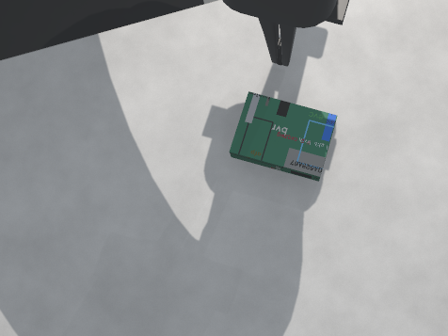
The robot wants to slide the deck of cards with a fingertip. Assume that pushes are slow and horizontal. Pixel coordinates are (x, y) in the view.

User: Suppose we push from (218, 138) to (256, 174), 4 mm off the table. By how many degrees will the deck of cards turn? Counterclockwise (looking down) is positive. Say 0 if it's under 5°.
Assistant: 35
